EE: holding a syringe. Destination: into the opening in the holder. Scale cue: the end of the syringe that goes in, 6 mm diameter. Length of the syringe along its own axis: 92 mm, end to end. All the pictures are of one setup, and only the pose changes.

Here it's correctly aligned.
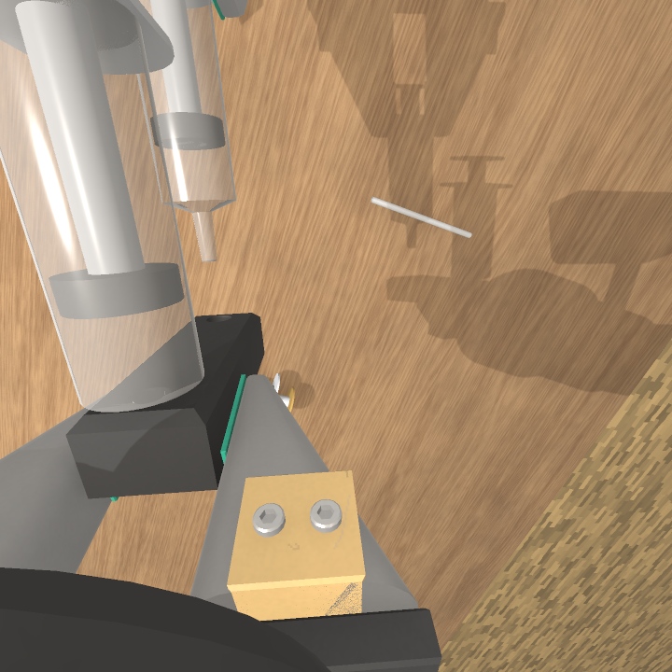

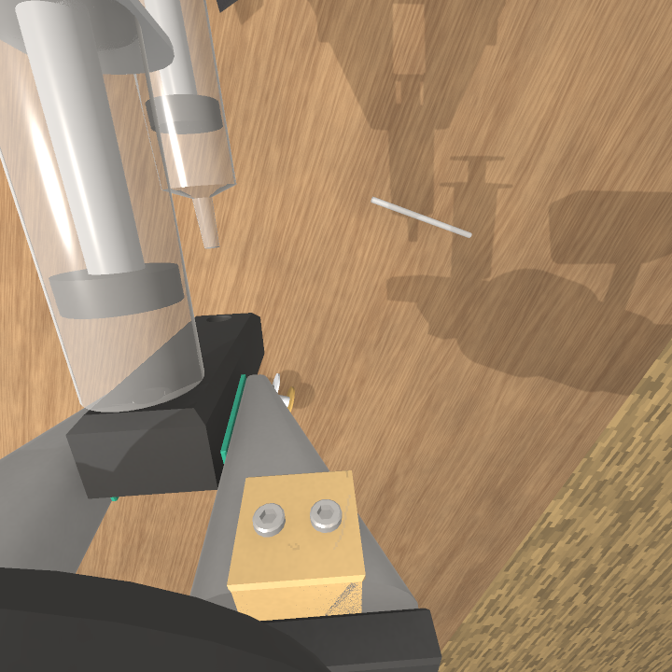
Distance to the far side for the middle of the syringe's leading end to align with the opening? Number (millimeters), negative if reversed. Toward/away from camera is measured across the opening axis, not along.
-0.2
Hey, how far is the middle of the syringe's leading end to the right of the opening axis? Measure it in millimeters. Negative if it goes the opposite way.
+1.4
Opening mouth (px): (218, 318)
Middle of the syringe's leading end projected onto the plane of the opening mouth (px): (223, 317)
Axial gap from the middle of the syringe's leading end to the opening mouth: 23.9 mm

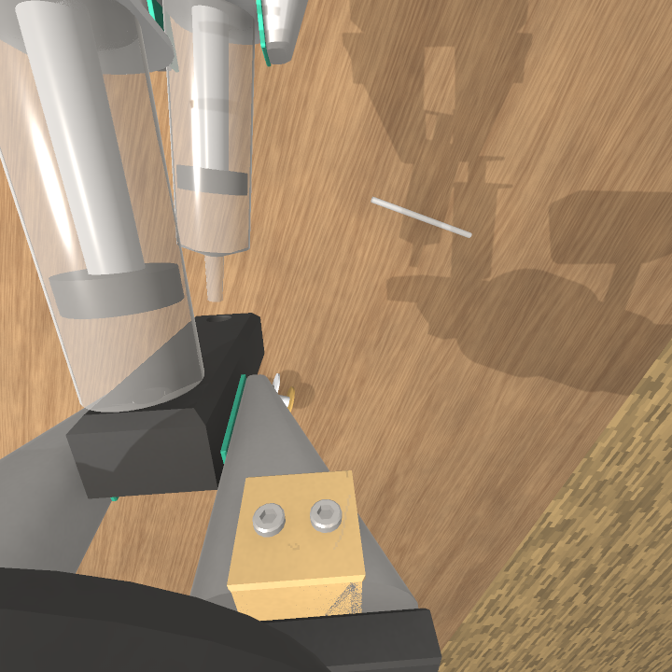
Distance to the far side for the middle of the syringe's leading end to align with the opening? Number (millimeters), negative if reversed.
+1.3
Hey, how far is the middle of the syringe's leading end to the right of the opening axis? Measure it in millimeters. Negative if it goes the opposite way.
-0.3
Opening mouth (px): (218, 318)
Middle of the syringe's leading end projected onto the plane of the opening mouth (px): (218, 319)
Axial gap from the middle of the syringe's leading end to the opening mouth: 7.0 mm

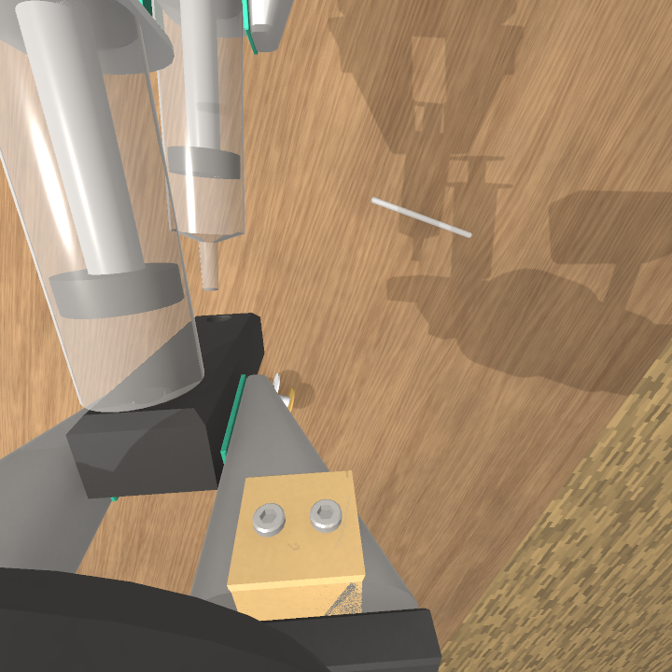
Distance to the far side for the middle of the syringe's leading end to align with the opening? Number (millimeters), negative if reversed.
+3.9
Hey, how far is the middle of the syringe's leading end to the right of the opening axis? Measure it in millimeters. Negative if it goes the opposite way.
-1.1
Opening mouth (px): (218, 318)
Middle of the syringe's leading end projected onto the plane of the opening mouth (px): (215, 321)
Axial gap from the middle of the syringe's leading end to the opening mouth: 11.1 mm

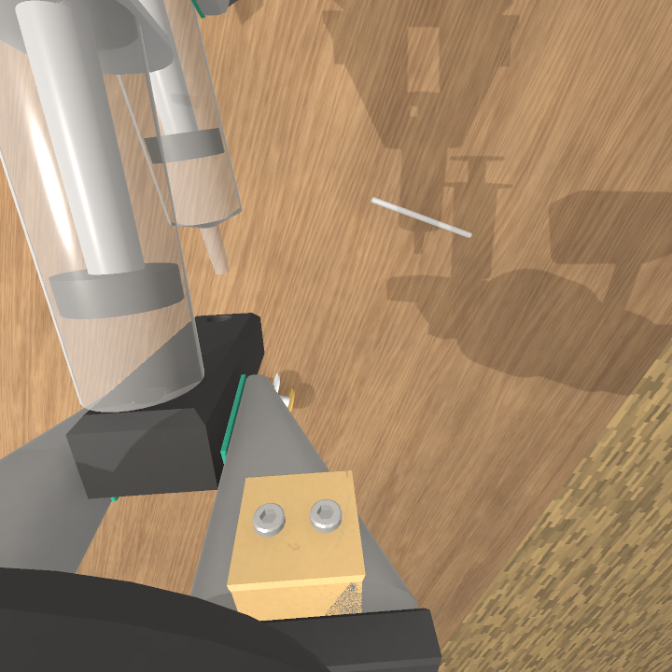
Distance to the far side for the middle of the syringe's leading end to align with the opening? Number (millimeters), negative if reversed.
+1.5
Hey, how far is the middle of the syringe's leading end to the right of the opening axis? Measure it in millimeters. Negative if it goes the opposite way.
+3.5
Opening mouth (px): (218, 318)
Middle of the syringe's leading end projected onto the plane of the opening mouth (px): (229, 318)
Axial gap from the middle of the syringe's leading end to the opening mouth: 16.1 mm

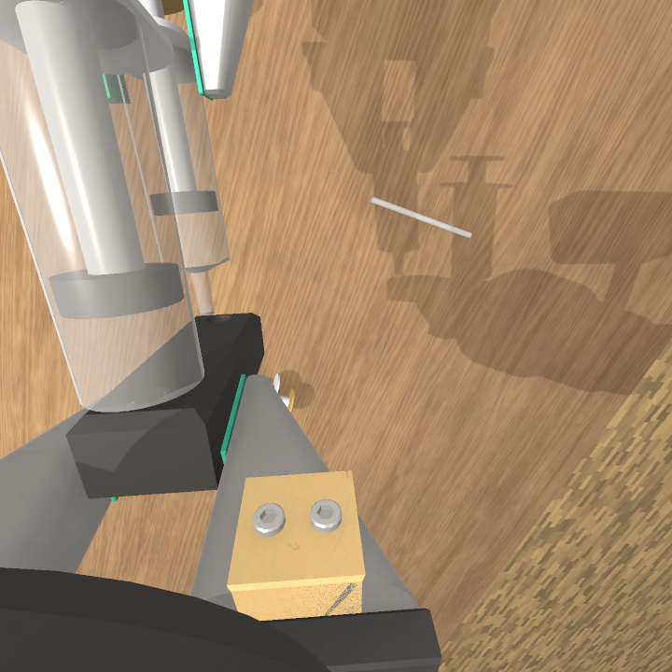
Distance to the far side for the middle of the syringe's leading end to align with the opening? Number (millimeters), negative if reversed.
-6.3
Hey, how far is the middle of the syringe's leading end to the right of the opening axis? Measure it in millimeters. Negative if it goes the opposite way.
-3.5
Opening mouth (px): (218, 318)
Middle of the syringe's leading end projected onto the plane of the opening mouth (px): (207, 315)
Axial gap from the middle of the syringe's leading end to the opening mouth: 0.8 mm

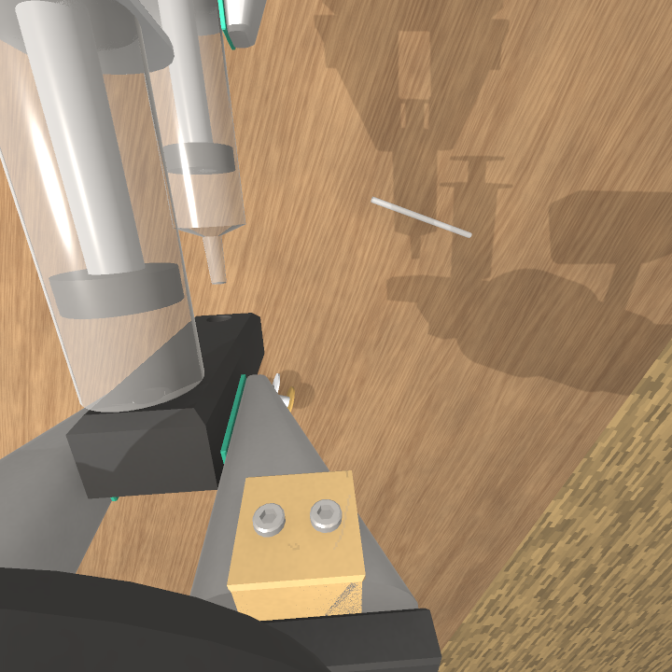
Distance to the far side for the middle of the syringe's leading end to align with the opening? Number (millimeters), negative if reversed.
+1.2
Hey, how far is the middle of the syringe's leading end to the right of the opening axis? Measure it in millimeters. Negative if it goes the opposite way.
+1.9
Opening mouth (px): (218, 318)
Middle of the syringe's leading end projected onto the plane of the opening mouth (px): (224, 318)
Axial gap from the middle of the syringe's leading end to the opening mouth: 12.4 mm

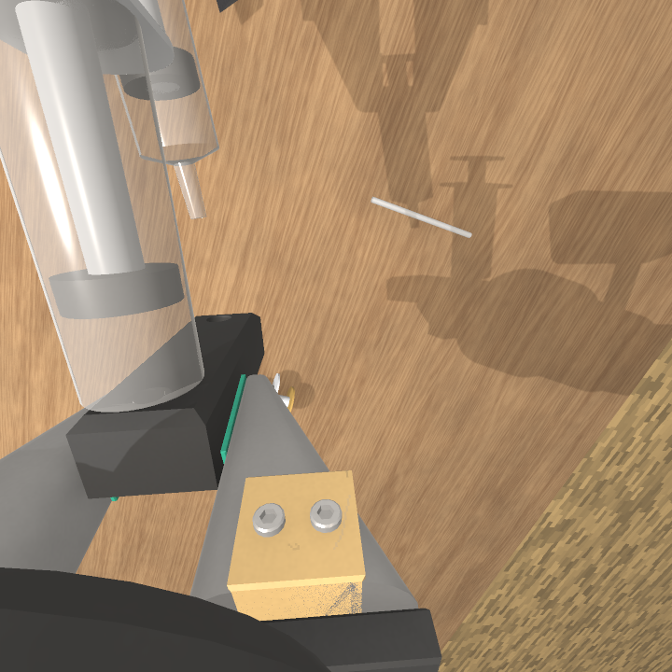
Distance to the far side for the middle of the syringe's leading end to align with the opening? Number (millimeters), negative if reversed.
+3.5
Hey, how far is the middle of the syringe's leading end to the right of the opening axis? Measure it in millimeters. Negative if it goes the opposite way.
-1.2
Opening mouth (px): (218, 318)
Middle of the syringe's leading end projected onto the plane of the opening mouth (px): (215, 321)
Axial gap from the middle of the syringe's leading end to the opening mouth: 33.2 mm
